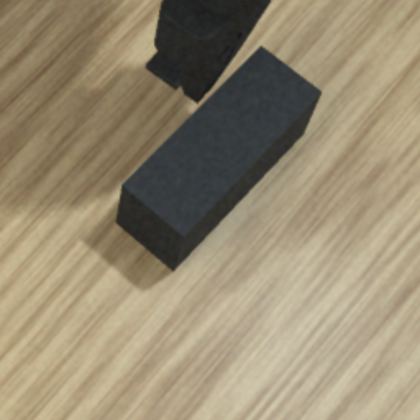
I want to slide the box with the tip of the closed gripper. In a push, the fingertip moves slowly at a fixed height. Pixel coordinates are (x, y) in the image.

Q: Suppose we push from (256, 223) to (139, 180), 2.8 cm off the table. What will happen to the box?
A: It slides, and turns clockwise by about 40° (seen from above).
